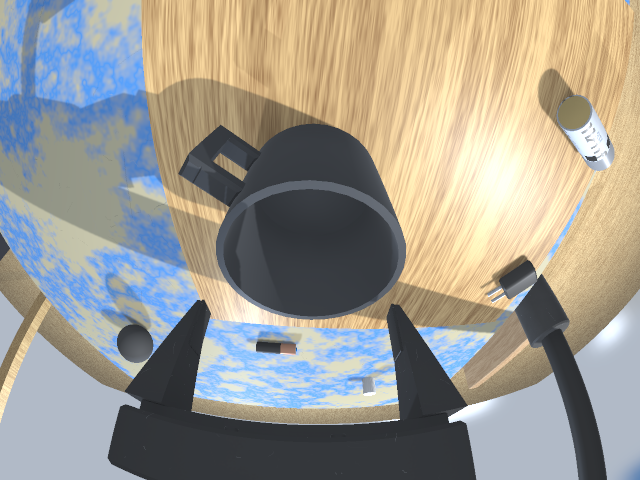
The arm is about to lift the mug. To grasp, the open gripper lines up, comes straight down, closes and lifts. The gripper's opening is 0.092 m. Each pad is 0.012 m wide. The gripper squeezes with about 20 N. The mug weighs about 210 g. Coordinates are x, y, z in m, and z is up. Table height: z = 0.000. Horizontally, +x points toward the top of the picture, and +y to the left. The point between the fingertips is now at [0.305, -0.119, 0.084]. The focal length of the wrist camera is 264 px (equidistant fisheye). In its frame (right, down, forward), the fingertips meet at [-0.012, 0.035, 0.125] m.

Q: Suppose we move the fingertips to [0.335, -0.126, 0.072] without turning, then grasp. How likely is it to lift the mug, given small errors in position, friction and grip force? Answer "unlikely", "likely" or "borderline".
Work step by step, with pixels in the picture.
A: Open fingertips: [208, 248] and [410, 250]
Their height above the table: 0.072 m
Way in: clear.
The fingers overlap it by 0.003 m from their tips.
Width at the pads: 0.084 m
Once gripped, the pads press on it about 10° from head-on.
Weight: about 210 g
Center of mass: [304, 205], 0.005 m horizontally from the middle of where it's gripped
The pads can hold that.
Answer: likely
